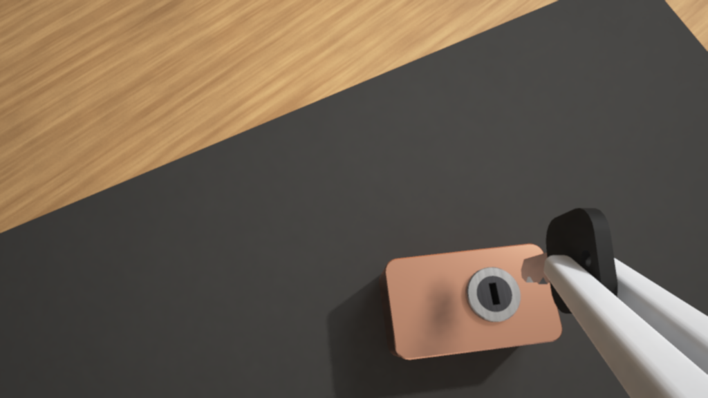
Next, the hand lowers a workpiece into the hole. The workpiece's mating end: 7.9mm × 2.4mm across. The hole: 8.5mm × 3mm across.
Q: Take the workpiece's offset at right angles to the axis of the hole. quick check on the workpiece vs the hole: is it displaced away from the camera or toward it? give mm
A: toward the camera, 3.2 mm

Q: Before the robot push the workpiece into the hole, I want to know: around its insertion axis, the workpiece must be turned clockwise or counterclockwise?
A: Counterclockwise

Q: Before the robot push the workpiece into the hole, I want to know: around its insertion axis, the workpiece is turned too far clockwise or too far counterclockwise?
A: Too far clockwise

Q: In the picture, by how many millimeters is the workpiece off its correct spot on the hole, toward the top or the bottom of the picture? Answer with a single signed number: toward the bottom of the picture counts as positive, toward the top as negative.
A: -3.1 mm

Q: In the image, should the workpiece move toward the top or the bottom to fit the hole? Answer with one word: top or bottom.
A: bottom

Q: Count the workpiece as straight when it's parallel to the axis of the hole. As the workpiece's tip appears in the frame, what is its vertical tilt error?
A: Tip tilted up

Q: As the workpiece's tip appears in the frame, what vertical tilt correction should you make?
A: Tip tilted down
